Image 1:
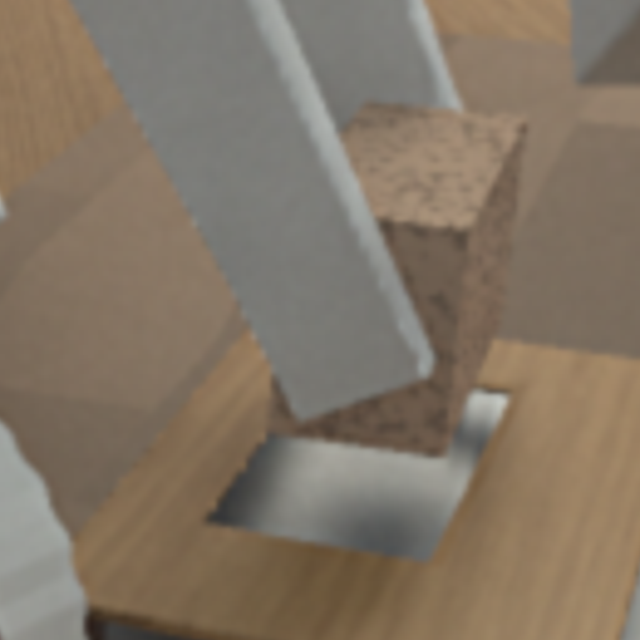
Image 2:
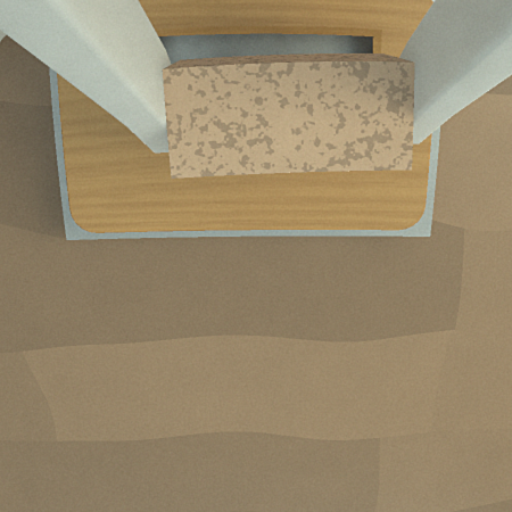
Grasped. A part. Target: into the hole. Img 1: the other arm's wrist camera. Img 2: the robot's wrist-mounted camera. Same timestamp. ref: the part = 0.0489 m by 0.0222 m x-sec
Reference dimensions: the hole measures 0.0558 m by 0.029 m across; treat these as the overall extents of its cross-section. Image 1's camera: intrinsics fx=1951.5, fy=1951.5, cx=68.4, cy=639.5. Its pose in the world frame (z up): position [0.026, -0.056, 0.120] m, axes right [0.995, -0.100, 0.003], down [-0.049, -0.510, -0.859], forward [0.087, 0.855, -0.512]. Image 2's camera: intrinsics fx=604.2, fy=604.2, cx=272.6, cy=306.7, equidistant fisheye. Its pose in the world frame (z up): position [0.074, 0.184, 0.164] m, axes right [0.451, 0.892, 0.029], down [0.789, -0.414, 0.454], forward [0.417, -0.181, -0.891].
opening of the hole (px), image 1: x=368, y=446
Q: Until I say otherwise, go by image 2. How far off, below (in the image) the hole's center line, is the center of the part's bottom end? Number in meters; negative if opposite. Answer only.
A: 0.0015
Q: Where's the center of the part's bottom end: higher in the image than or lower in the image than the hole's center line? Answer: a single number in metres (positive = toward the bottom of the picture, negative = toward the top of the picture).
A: 0.0015
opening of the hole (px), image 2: x=264, y=89
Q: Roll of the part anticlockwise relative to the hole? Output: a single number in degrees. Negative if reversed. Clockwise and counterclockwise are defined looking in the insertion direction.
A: 2
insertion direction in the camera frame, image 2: [-0.03, -0.45, 0.89]
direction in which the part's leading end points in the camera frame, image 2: [-0.03, -0.45, 0.89]
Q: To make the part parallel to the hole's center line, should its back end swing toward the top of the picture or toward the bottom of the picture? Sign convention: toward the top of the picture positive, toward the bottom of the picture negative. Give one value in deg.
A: 0
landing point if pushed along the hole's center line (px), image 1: x=386, y=434
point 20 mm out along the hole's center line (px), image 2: x=265, y=99
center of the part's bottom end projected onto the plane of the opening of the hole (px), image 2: x=282, y=95
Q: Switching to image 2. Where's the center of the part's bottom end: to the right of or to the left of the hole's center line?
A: right
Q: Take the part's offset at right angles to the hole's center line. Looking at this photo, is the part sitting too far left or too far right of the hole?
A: It's sitting too far right.
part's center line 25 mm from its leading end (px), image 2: x=290, y=115
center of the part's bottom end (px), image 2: x=284, y=99
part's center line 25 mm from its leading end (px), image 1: x=409, y=191
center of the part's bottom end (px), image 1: x=392, y=372
